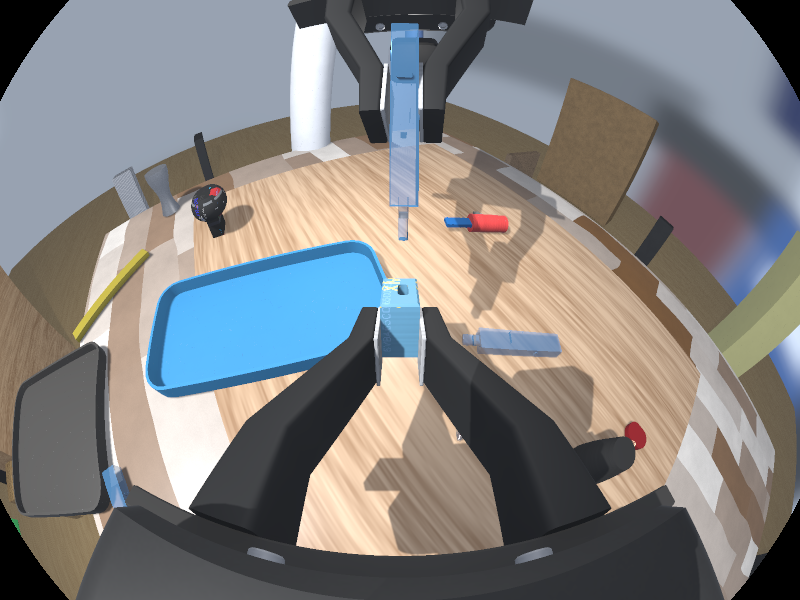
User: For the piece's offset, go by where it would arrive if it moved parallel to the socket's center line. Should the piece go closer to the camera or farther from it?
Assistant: Farther
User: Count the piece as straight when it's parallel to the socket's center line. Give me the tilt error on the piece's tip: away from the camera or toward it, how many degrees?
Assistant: Toward the camera, 7°
